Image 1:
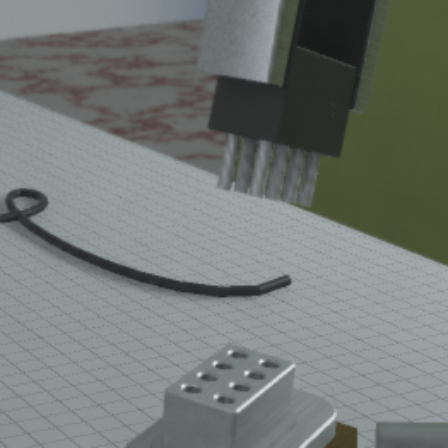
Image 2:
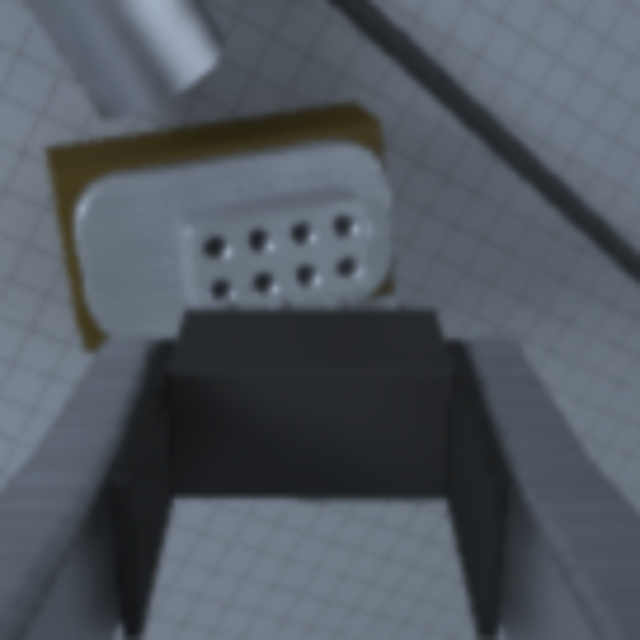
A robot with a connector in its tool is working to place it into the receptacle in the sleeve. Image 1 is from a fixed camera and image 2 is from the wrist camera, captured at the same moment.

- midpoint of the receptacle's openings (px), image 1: (231, 375)
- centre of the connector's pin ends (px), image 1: (264, 197)
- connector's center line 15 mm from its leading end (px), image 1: (277, 132)
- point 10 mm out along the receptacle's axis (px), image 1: (236, 334)
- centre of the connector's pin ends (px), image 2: (310, 333)
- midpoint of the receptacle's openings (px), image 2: (283, 259)
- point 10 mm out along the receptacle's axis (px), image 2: (299, 273)
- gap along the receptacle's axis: 40.4 mm
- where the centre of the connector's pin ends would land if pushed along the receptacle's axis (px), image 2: (244, 264)
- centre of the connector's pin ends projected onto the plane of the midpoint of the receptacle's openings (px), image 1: (246, 365)

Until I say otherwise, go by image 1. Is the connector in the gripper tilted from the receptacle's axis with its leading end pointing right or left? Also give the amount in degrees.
6° left

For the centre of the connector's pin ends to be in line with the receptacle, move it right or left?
left

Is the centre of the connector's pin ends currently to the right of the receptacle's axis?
yes

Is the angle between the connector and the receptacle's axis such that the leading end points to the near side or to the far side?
near side

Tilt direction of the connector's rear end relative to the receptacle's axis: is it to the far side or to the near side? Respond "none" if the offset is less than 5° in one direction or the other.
far side

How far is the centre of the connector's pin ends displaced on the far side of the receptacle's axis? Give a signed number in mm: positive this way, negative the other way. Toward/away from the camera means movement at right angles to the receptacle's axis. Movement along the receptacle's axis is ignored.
6.6

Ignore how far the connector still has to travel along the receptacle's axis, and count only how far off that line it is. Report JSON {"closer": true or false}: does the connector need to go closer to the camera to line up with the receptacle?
{"closer": true}

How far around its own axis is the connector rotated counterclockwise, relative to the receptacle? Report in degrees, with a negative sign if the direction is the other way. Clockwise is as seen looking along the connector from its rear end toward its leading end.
-6

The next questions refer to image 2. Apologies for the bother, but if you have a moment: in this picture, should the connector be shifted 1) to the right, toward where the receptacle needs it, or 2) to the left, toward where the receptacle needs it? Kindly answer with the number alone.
1

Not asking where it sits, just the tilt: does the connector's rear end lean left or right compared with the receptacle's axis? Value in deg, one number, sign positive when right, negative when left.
-17
